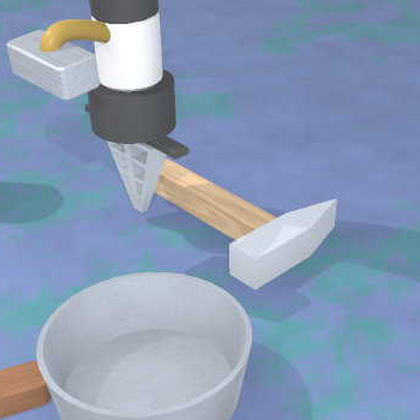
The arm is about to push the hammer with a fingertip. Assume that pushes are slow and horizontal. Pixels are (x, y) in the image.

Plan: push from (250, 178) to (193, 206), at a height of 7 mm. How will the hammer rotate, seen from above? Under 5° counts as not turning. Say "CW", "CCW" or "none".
CCW
